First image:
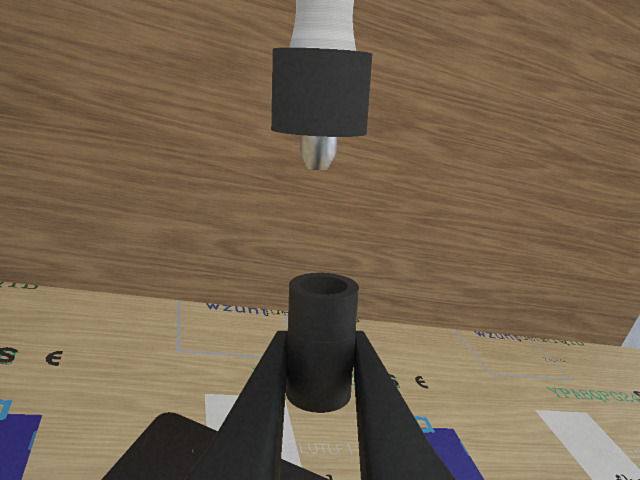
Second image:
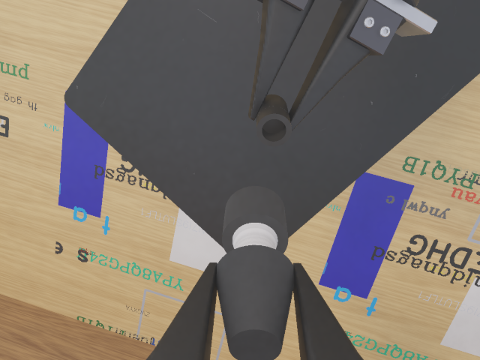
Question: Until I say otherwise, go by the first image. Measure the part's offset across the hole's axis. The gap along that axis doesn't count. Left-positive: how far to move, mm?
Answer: -2.8 mm
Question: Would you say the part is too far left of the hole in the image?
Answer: Yes
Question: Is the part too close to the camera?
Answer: No.
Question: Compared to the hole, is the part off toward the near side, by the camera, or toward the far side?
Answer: Toward the far side, 22.1 mm.
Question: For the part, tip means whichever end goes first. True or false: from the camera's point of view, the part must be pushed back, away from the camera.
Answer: False
